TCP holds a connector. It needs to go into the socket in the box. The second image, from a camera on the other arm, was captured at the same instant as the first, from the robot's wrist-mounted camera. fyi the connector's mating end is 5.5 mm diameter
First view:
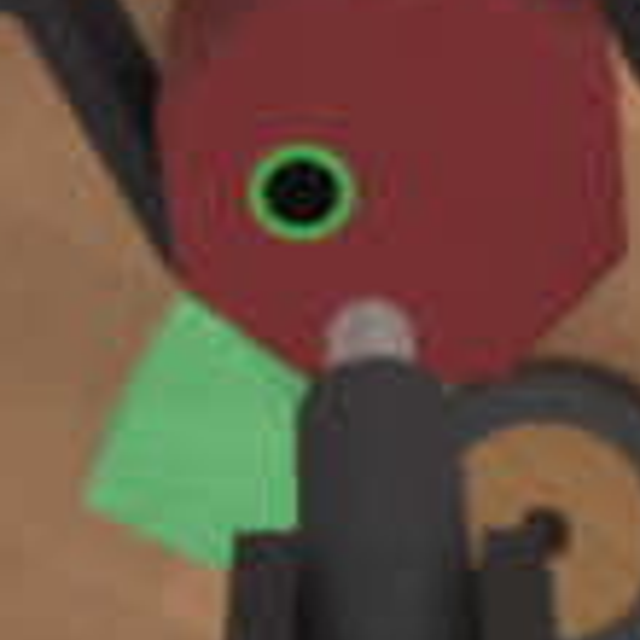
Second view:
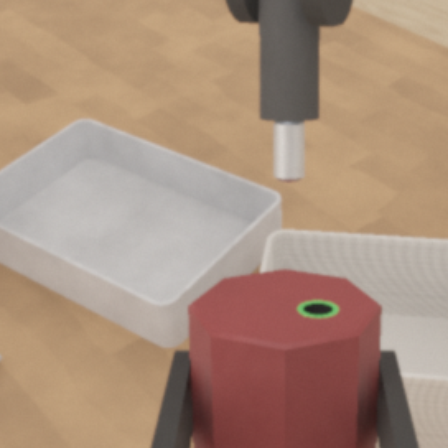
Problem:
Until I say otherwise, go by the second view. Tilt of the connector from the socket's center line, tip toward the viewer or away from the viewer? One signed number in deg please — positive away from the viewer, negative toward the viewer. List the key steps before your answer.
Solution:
If it were straight, the connector would be seen about 75° from end-on
It's seen about 80° from end-on
Its tail end leans 80 - 75 = 5° away from the viewer, so its tip points toward the viewer
So: -5

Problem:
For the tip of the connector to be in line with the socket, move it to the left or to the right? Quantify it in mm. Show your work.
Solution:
Tip at [289, 180], socket at [318, 309]
Gap along the axis ≈ 24.7 mm
Pushed straight in, it lands at [289, 308]
Its miss has a component of 29.0 px to the left
Scale that way ≈ 5.36 px/mm
Offset = 29.0 / 5.36 = 5.4 mm
So: right, 5.4 mm
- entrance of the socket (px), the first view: [301, 192]
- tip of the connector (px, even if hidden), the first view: [368, 328]
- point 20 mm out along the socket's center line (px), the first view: [295, 322]
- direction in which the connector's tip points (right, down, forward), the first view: [-0.03, -0.51, 0.86]
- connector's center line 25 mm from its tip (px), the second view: [289, 36]
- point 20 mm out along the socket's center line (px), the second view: [319, 206]
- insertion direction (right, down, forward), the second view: [0.00, 0.95, 0.31]
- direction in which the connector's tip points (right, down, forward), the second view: [0.00, 0.97, 0.22]
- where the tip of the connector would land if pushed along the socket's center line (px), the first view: [369, 167]

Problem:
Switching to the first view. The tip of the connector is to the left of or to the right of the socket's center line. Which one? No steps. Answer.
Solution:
right

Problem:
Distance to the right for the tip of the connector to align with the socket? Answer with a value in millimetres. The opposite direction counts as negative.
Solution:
-5.0
